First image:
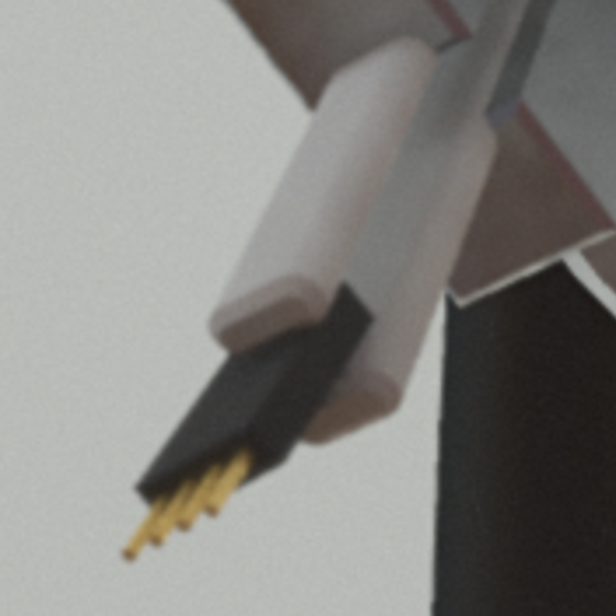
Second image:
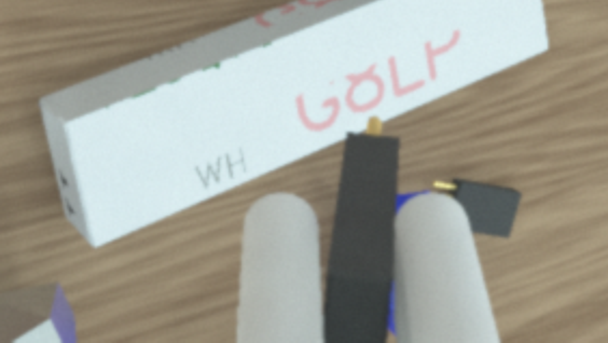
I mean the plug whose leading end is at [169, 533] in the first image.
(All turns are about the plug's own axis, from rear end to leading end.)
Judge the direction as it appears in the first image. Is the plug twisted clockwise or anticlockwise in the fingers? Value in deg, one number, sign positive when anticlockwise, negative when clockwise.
5
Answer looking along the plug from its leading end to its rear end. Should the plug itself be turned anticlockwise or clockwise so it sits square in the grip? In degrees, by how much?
Clockwise, 5°
